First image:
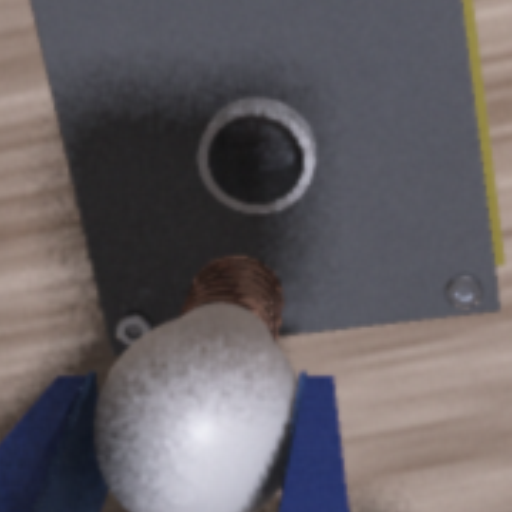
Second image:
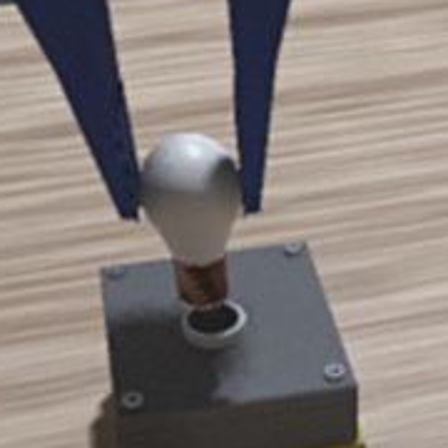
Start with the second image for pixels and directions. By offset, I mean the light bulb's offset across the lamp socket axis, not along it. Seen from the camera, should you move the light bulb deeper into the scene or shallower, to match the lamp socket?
Deeper

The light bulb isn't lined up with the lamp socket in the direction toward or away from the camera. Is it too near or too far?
Too near

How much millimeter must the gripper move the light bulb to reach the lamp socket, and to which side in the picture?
2 mm to the right

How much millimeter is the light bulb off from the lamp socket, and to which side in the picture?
2 mm to the left
